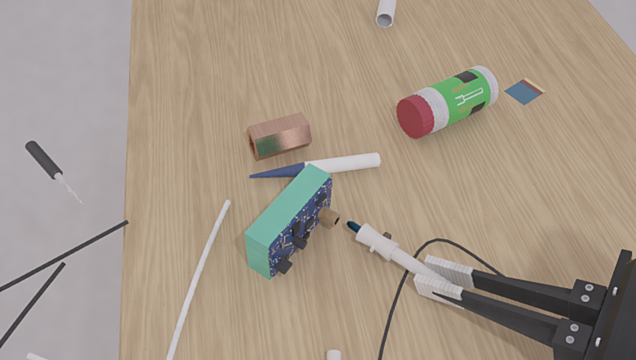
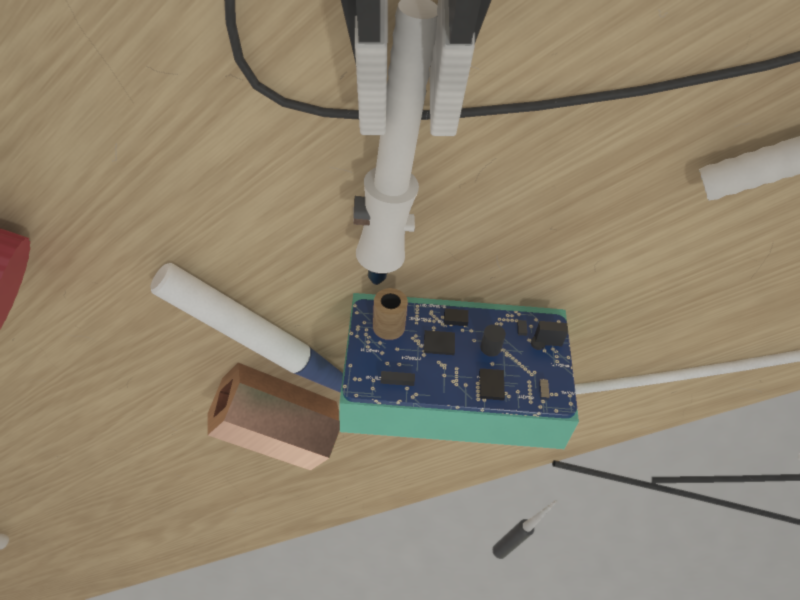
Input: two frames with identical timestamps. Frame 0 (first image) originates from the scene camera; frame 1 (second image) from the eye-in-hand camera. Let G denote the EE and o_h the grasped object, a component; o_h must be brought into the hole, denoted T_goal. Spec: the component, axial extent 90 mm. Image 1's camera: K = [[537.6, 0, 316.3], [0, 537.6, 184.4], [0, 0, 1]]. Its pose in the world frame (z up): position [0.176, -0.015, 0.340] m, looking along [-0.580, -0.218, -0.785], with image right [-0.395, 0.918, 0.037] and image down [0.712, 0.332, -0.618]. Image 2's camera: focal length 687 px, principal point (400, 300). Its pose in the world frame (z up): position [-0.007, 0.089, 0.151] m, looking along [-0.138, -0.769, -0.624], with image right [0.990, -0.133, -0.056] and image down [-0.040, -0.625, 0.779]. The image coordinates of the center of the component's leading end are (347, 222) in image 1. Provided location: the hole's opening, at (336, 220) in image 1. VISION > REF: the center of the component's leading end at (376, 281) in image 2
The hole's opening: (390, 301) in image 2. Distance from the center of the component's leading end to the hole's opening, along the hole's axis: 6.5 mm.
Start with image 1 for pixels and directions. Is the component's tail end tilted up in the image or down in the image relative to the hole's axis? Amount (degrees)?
3° down
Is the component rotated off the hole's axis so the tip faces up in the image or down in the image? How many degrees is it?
3° up
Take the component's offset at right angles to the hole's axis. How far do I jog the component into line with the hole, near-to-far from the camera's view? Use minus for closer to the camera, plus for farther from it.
-4.7 mm
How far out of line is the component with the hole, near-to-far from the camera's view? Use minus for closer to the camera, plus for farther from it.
+4.7 mm
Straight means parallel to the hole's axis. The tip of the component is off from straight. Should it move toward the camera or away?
toward
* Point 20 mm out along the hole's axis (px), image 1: (360, 234)
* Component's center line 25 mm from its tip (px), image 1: (375, 240)
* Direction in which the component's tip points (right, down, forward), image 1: [-0.79, -0.50, 0.36]
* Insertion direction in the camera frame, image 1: [-0.83, -0.46, 0.32]
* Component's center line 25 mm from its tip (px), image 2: (385, 225)
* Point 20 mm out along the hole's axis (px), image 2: (393, 259)
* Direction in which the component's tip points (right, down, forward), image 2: [-0.13, 0.61, 0.78]
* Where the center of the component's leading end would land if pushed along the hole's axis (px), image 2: (375, 294)
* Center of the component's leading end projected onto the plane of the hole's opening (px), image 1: (340, 218)
